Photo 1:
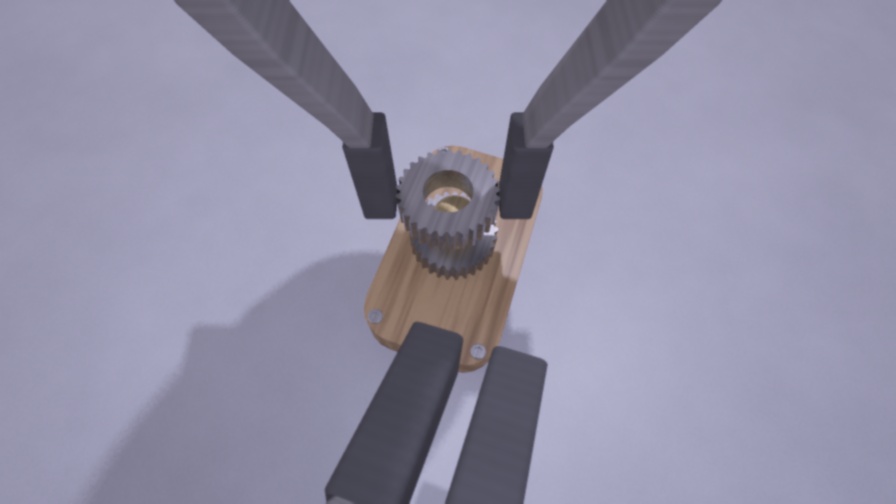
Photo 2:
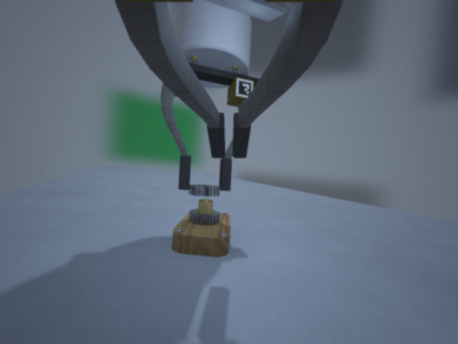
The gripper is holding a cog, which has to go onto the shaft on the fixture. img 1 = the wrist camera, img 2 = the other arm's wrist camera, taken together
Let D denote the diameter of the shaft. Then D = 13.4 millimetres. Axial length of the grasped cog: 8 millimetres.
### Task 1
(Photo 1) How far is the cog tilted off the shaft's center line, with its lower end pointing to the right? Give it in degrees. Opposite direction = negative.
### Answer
+2

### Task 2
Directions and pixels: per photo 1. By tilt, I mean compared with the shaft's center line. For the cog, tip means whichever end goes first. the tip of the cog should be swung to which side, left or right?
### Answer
left

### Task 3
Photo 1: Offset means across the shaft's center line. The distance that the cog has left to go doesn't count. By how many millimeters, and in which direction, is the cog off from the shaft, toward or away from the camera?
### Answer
1.1 mm toward the camera

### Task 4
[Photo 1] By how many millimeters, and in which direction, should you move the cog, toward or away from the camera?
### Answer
1.1 mm away from the camera

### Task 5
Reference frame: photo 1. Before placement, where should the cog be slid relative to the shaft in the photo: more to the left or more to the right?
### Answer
It should be slid more to the right.

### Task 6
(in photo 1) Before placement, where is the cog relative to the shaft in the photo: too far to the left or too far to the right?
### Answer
It's too far to the left.
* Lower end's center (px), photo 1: x=448, y=207
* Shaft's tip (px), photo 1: x=455, y=212
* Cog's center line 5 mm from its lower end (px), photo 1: x=448, y=197
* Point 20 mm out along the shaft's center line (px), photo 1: x=459, y=174
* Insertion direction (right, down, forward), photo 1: [-0.04, 0.41, 0.91]
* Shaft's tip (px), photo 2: x=206, y=199
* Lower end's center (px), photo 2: x=204, y=194
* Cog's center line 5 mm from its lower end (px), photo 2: x=204, y=189
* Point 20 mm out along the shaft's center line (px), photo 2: x=208, y=177
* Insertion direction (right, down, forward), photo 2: [-0.10, 0.99, 0.02]
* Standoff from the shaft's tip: 4.7 mm
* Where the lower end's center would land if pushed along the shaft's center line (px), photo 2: x=203, y=199
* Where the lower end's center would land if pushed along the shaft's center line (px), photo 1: x=447, y=215
